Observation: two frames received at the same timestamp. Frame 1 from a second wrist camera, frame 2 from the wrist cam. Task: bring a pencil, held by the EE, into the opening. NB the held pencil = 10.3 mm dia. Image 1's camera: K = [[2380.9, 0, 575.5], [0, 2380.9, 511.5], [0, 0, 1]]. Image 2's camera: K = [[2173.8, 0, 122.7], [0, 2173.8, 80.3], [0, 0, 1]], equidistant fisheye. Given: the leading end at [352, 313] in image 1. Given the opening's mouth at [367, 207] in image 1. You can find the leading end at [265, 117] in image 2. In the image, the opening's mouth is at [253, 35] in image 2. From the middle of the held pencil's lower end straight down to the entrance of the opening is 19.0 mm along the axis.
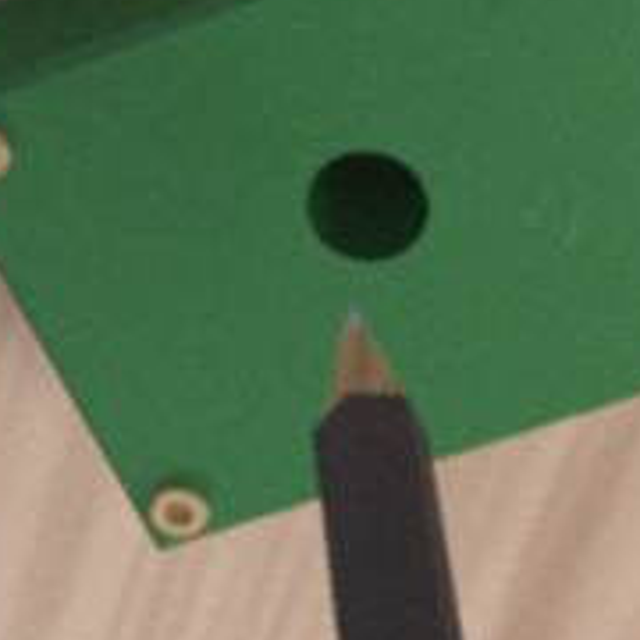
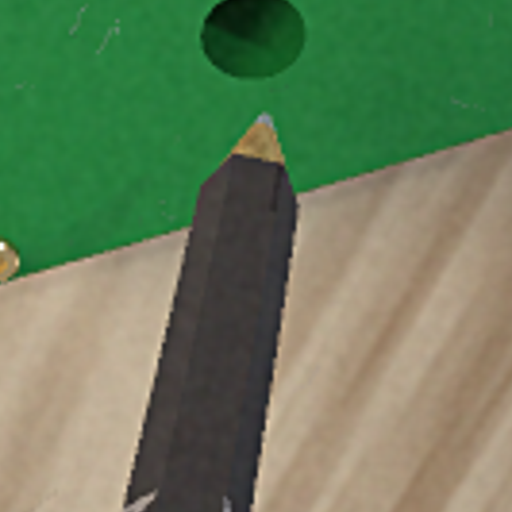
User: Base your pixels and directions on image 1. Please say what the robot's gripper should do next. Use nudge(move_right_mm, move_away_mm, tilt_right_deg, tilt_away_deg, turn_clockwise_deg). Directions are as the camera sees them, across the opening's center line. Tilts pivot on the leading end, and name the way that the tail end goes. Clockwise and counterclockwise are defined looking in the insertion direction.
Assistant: nudge(-0.1, -1.5, -10, -6, 0)

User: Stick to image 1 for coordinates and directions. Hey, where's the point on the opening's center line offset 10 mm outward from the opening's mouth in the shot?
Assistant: [360, 253]

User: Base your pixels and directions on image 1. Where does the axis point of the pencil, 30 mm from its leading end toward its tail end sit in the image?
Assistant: [383, 525]

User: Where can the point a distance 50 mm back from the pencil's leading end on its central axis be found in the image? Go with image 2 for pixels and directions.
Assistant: [215, 369]

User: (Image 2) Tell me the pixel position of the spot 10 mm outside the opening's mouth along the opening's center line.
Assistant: [258, 83]

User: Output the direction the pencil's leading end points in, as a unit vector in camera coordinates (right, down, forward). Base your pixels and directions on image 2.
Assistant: [0.14, -0.43, 0.89]

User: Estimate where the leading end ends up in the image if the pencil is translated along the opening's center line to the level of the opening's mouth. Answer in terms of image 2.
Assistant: [255, 24]

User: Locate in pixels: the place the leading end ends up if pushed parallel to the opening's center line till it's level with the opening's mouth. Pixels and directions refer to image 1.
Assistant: [366, 221]
